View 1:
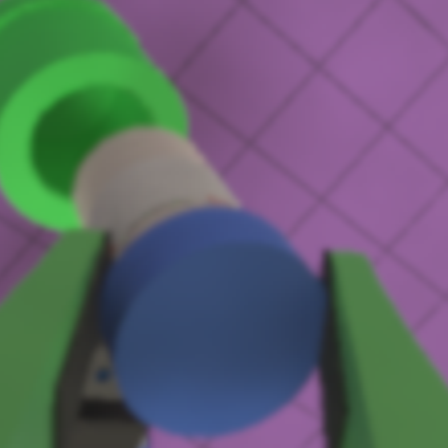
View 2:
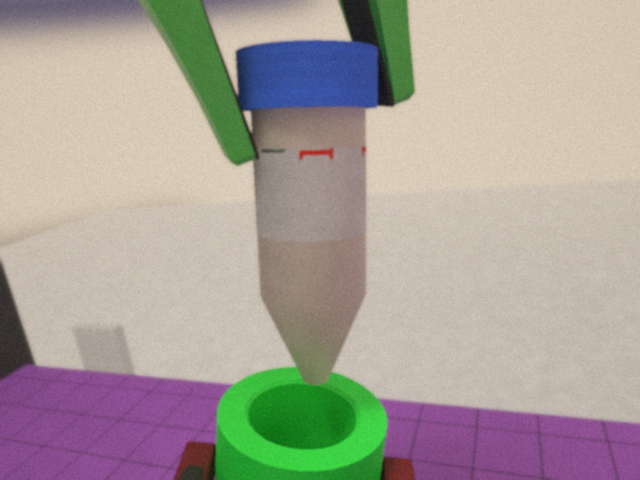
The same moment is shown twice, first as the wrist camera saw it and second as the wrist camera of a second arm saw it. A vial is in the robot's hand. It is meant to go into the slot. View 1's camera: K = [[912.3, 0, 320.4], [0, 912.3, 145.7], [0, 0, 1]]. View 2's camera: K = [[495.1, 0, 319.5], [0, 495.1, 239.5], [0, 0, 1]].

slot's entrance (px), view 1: [95, 145]
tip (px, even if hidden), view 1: [120, 150]
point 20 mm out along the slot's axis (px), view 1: [120, 185]
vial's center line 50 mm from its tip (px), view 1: [177, 252]
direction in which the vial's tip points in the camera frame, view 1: [-0.38, -0.34, 0.86]
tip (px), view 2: [315, 378]
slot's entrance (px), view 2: [302, 410]
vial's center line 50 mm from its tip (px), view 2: [310, 182]
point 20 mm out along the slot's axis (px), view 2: [308, 338]
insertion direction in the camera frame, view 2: [-0.08, 0.96, 0.27]
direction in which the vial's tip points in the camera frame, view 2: [0.02, 0.97, 0.22]
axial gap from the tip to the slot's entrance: 7.5 mm
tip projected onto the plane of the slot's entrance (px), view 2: [313, 404]
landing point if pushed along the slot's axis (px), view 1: [111, 136]
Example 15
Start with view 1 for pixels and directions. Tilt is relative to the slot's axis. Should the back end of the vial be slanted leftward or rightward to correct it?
It should be slanted rightward.
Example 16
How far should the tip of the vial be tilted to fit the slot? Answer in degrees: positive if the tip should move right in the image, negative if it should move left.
-4°
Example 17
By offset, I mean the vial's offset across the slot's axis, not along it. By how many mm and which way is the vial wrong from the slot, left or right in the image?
3.7 mm right
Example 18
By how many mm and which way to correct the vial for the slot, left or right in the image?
3.7 mm left
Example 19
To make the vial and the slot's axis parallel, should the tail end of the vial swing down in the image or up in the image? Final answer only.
down
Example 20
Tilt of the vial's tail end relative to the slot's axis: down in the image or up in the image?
up
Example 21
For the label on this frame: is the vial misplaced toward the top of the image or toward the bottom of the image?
Top
